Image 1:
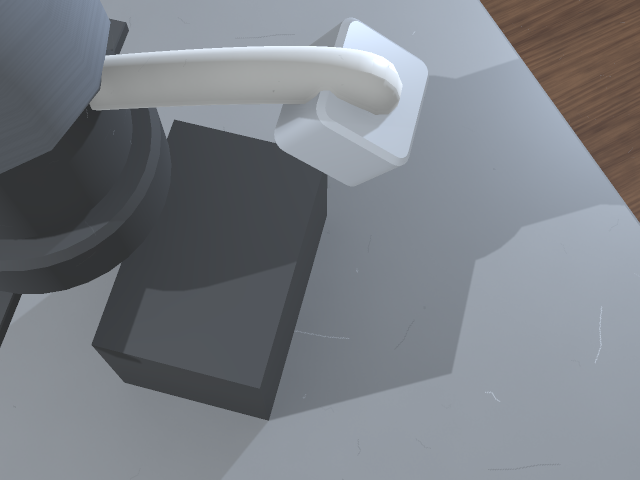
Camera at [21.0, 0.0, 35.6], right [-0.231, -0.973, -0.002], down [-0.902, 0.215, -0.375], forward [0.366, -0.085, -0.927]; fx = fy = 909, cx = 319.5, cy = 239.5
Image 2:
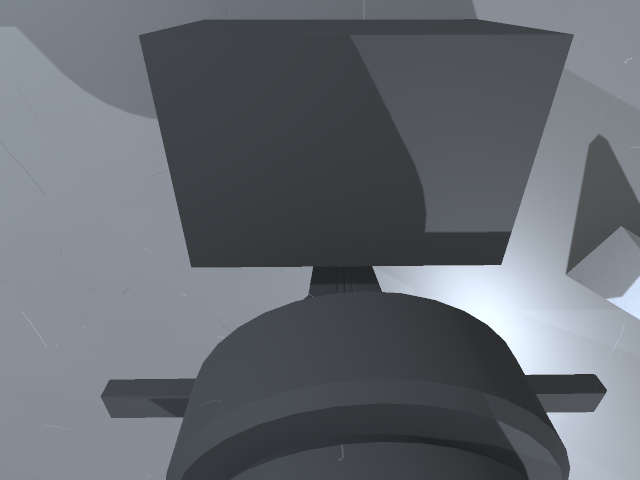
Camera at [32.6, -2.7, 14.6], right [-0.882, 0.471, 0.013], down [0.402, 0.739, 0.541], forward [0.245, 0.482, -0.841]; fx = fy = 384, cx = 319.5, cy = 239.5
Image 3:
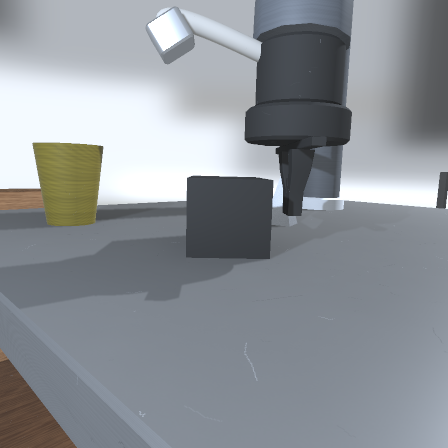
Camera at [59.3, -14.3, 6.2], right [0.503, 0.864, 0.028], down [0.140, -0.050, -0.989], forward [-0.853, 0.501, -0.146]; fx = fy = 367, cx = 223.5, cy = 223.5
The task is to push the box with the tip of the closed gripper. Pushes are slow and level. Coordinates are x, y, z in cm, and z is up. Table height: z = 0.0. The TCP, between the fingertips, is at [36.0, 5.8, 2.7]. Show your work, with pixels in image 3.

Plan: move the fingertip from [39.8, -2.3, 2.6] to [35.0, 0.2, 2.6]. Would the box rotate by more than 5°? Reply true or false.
Center of mass: [226, 211]
Path: [231, 228] to [227, 217]
The line of the push goes through the center of mass.
That leaves almost no lever to turn it.
Answer: false
